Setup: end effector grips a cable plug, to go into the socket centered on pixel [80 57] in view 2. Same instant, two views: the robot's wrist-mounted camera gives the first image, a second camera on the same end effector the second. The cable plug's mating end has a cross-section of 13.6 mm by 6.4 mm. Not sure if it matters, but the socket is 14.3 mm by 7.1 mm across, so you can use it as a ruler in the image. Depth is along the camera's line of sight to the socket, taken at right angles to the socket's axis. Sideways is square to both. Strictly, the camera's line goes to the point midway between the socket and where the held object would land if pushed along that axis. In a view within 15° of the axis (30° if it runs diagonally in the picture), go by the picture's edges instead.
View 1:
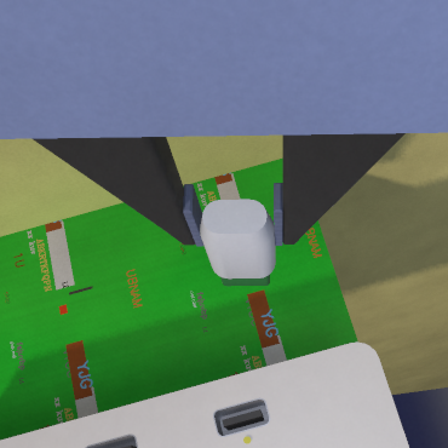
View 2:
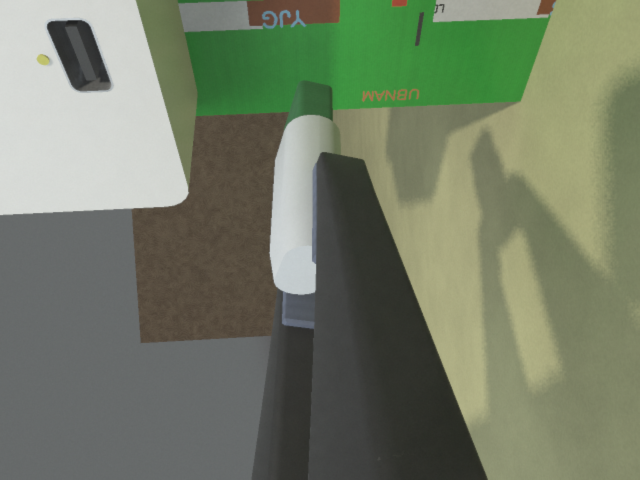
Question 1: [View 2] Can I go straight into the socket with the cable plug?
Not yet. Tilt the cable plug's rear end 3 degrees right and 2 degrees towards the camera, pivoting on its tip. Turn it 16 degrees counterclockwise, as seen from its rear end. Move the cable plug 40.3 mm left and 2.0 mm towards the camera. Then guide it straight in.
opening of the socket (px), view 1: (241, 417)
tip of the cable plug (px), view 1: (246, 275)
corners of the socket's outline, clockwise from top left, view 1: (213, 412), (263, 398), (270, 423), (219, 437)
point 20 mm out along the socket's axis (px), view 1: (231, 405)
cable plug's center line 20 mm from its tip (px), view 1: (240, 246)
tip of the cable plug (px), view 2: (307, 109)
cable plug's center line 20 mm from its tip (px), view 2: (305, 191)
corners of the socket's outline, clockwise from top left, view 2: (43, 21), (88, 19), (113, 89), (74, 91)
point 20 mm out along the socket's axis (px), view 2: (56, 138)
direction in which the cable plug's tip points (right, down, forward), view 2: [0.00, -0.82, 0.57]
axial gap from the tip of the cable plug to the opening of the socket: 2.6 mm
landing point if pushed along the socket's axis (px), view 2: (306, 100)
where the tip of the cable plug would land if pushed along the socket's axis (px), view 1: (247, 279)
